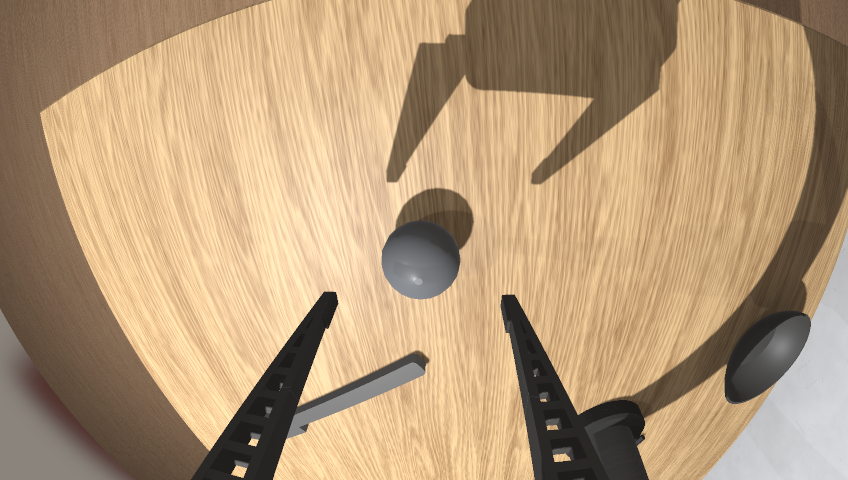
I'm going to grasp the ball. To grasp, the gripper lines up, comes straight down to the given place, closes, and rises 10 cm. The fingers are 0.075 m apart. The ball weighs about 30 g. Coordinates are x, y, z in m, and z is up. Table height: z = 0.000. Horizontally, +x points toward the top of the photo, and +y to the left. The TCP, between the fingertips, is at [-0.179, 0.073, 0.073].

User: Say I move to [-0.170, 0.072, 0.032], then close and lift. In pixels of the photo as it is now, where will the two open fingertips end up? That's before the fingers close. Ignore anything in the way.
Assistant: [355, 241] and [493, 242]

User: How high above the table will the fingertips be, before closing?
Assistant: 0.032 m

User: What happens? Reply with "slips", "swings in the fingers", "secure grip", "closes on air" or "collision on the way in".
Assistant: slips

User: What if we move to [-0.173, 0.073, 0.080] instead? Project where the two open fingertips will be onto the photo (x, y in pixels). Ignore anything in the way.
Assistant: [332, 297] and [504, 300]

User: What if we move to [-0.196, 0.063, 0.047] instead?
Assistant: [370, 297] and [508, 299]
